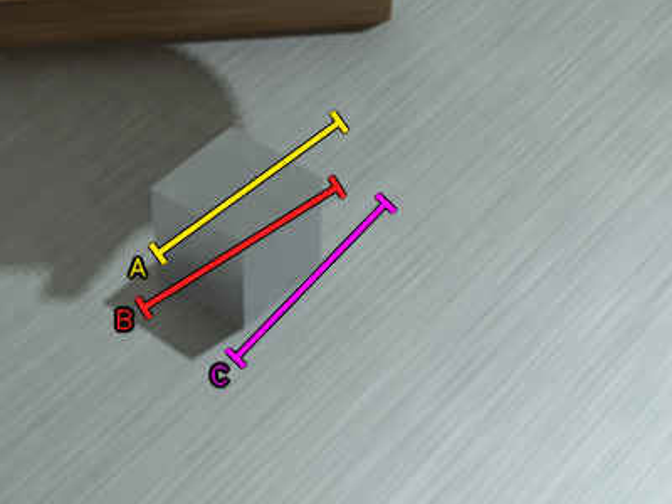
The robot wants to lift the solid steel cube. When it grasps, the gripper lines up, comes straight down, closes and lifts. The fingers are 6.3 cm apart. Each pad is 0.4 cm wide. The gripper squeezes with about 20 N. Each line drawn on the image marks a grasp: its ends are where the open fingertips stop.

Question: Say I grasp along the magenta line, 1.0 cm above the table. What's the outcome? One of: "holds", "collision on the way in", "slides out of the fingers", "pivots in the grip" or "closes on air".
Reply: closes on air
